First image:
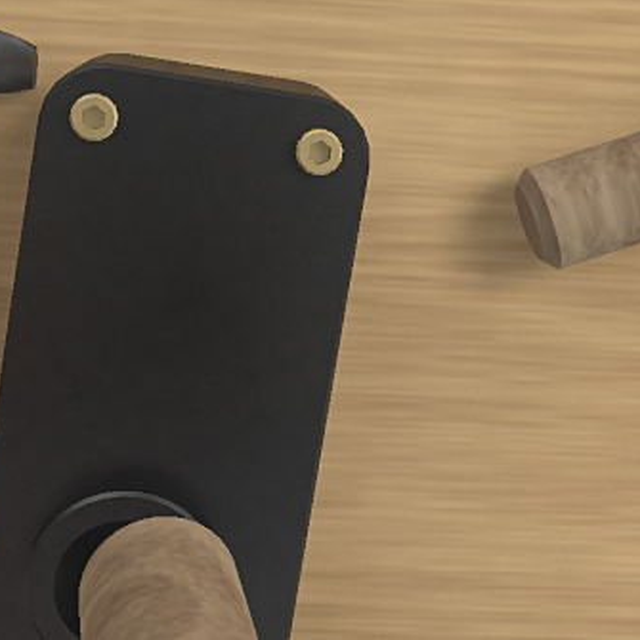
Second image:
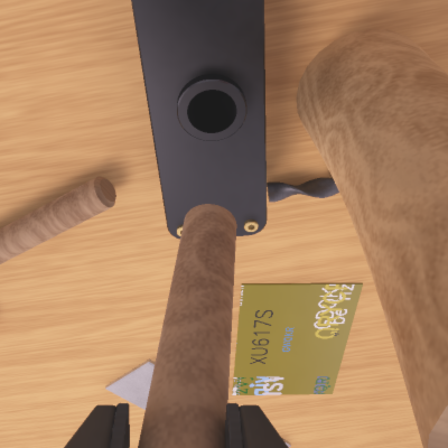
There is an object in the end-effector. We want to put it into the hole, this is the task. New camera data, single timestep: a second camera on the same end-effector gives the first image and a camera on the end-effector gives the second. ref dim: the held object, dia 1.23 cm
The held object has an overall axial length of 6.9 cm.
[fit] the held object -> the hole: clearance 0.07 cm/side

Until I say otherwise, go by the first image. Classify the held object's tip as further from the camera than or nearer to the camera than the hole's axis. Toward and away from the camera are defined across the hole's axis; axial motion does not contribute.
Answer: Nearer

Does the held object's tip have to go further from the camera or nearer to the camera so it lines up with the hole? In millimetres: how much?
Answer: Further, 13.5 mm

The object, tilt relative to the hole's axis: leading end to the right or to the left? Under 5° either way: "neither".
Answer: Left
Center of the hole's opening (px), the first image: [123, 586]
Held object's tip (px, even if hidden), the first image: [157, 582]
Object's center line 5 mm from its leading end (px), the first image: [163, 613]
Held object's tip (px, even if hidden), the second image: [210, 220]
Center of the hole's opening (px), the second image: [212, 112]
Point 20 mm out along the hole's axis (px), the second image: [215, 152]
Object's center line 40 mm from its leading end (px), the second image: [188, 396]
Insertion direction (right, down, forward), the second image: [-0.02, -0.48, 0.88]
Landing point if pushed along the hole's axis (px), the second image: [207, 153]
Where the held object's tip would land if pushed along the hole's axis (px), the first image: [167, 459]

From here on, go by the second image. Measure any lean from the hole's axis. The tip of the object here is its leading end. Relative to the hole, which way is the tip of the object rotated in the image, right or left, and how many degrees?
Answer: Right, 7.1 degrees

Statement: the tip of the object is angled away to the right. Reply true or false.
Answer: true
